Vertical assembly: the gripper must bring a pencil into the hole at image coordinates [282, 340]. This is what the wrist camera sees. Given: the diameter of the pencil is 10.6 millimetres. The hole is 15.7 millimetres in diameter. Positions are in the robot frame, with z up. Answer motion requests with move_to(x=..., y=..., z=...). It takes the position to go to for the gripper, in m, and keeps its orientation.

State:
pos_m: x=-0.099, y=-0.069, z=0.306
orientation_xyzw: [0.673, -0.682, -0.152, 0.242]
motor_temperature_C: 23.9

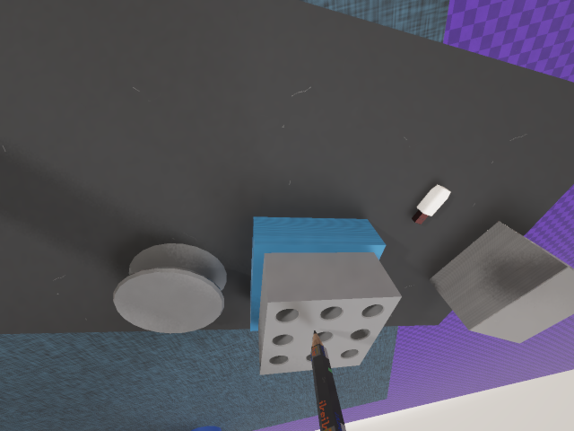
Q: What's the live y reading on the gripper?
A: -0.069 m
